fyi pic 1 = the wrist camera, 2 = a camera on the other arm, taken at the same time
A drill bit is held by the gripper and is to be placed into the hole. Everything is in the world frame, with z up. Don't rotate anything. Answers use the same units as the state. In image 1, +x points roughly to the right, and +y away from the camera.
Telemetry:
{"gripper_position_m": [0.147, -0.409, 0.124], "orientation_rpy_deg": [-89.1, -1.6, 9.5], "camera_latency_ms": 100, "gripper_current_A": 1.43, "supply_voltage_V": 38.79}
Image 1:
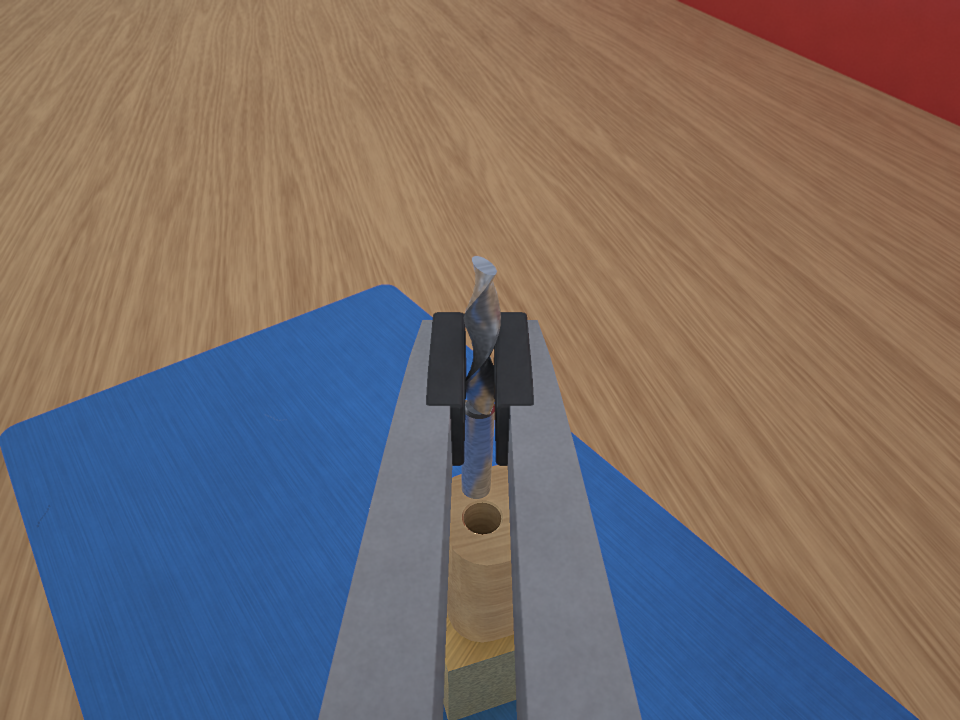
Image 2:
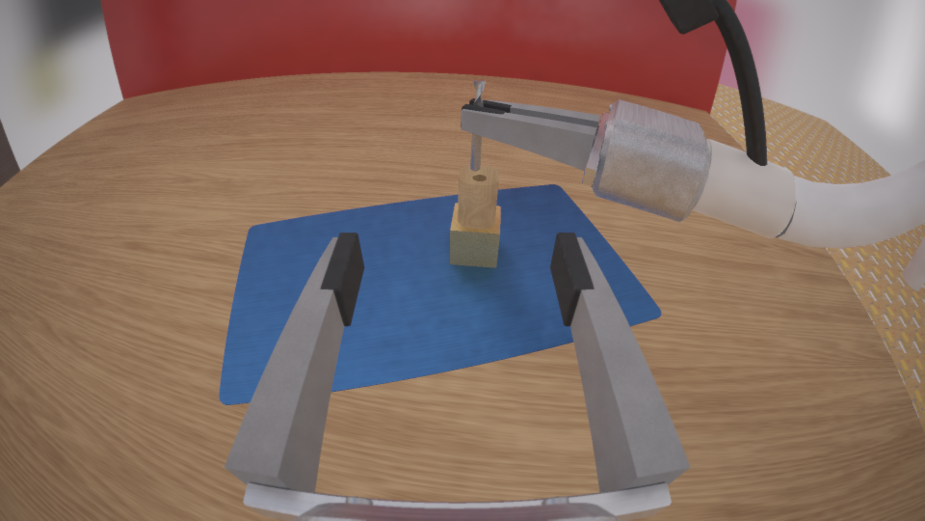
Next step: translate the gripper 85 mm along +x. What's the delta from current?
[0.085, 0.000, 0.000]

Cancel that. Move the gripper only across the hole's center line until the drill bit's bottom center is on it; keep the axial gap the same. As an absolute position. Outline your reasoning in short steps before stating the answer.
Now at [0.147, -0.409, 0.124]
Move by [0.002, -0.003, 0.000]
x: 0.147 + 0.002 = 0.149
y: -0.409 - 0.003 = -0.412
z: 0.124 + 0.000 = 0.124
Final answer: [0.149, -0.412, 0.124]
